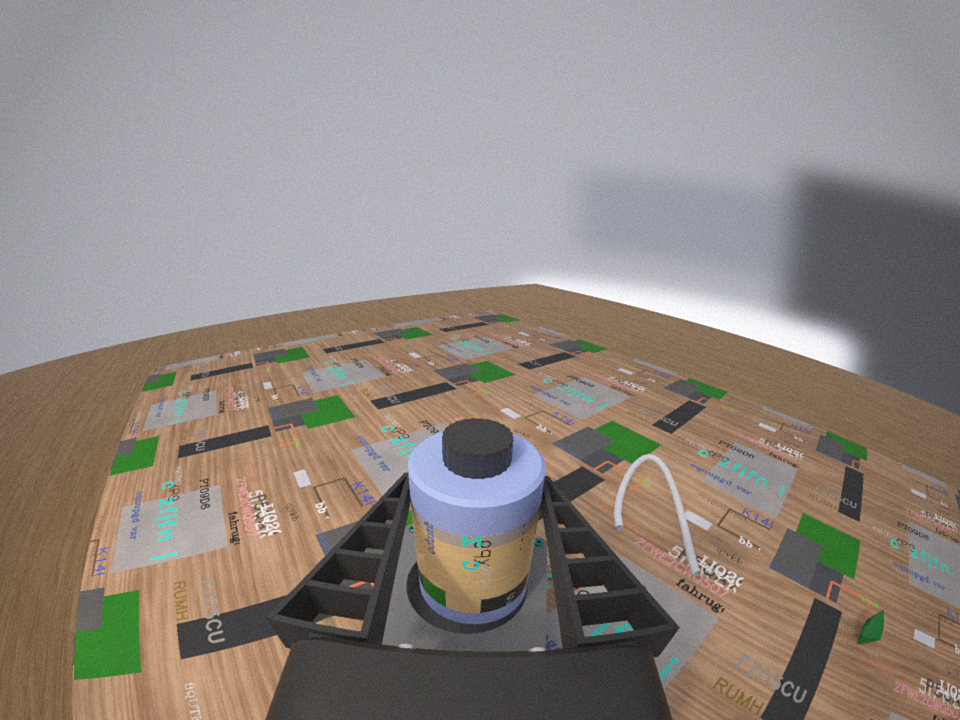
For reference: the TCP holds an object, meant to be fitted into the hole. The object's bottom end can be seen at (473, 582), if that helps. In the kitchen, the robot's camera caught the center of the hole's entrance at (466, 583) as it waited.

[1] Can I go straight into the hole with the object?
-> No. Move the object 3.7 mm left. Then push it straight in.
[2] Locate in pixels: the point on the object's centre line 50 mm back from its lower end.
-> (475, 523)
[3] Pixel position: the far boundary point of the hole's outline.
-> (467, 541)
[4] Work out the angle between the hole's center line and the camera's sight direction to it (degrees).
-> 37°
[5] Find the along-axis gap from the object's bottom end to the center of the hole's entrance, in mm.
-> 2.5 mm
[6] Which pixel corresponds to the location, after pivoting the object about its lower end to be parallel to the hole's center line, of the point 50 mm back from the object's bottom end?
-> (474, 523)
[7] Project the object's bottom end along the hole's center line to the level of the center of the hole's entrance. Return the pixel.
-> (473, 585)
